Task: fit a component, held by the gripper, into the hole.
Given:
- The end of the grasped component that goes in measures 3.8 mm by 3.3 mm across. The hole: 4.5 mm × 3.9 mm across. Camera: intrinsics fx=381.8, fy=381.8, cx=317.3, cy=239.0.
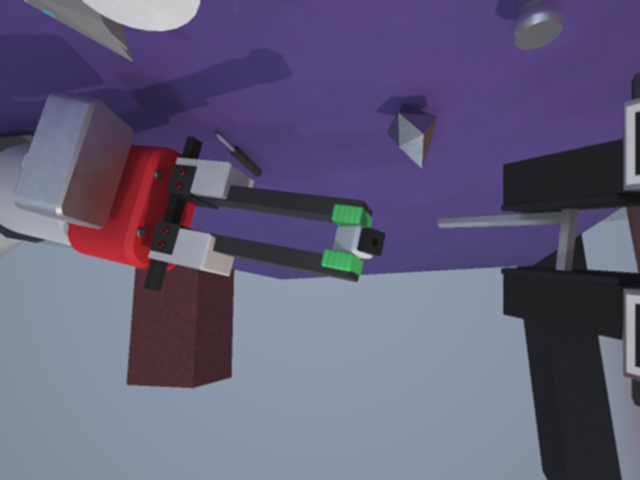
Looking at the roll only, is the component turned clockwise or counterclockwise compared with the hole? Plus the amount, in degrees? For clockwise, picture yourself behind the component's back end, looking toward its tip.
Hard to tell from this view: somewhere between 27 deg clockwise and 10 deg counterclockwise. I'd look again from closer, or from another side.
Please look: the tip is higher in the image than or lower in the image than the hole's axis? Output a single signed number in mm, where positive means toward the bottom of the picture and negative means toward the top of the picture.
-7.3
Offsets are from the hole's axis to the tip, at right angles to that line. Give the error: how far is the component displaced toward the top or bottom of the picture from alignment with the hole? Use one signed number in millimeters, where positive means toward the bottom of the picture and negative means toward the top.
-7.3 mm
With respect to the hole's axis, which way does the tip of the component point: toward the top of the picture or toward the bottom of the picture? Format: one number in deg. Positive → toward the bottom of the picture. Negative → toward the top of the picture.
0
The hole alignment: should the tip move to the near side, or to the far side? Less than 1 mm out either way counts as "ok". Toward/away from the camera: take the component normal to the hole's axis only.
Far side
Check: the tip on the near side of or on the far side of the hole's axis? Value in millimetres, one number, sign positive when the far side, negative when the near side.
-7.0
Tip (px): x=440, y=222
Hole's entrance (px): x=375, y=241
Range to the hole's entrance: 17.3 cm
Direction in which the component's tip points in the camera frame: [-0.55, 0.00, 0.84]
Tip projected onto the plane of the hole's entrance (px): x=363, y=225
